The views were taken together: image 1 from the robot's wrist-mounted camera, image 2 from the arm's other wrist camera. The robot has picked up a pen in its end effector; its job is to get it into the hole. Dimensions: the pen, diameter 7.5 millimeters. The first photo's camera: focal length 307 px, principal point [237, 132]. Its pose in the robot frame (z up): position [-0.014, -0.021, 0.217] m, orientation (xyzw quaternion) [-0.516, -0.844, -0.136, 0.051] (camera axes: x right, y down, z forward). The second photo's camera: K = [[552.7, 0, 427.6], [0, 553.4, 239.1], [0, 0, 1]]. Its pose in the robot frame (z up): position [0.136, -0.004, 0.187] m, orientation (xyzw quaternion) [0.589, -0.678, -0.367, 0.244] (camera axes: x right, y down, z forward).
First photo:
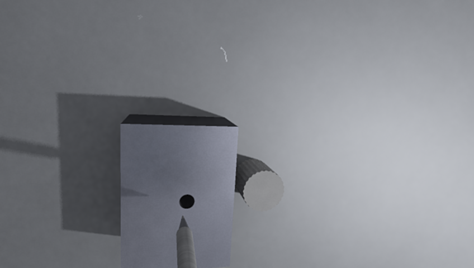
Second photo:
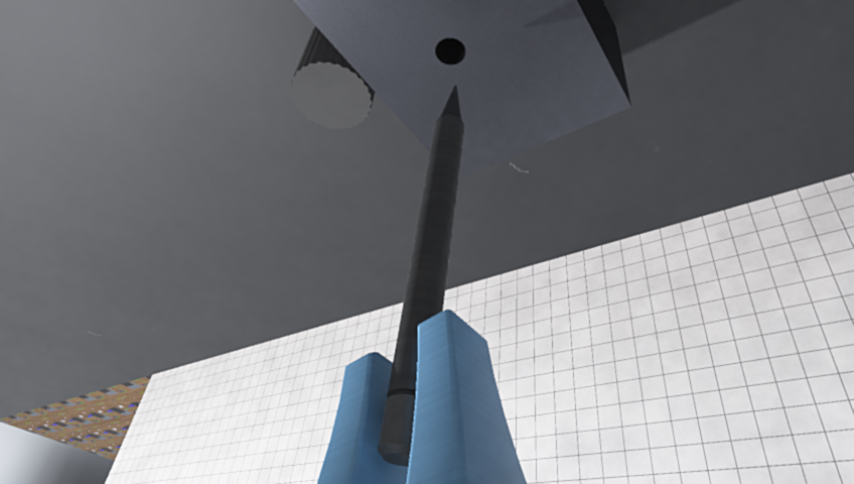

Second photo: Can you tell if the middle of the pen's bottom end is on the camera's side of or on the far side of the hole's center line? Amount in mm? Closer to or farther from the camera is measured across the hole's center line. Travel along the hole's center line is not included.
Camera's side, 2 mm

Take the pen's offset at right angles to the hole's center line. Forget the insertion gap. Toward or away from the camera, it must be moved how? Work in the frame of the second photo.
Away from the camera

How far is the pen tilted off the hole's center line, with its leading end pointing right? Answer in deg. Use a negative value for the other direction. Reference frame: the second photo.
1

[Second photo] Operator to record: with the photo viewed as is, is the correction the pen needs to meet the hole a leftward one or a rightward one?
Leftward

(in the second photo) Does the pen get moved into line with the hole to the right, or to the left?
left

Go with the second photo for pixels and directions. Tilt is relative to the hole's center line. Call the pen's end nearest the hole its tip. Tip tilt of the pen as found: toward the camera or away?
As found, the tip is tilted 3° away from the camera.
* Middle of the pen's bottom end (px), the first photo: [182, 216]
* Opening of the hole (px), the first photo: [187, 201]
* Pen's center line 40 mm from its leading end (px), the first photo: [186, 263]
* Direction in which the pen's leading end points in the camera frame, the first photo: [-0.21, -0.22, 0.95]
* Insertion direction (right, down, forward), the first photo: [-0.23, -0.18, 0.96]
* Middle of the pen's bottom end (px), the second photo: [455, 86]
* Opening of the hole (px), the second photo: [450, 51]
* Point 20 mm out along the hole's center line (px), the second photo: [444, 94]
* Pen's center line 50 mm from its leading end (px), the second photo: [435, 224]
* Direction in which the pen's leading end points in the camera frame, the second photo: [0.12, -0.75, 0.65]
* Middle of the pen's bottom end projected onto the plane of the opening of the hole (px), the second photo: [460, 45]
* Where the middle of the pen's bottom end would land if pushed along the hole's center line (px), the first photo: [180, 202]
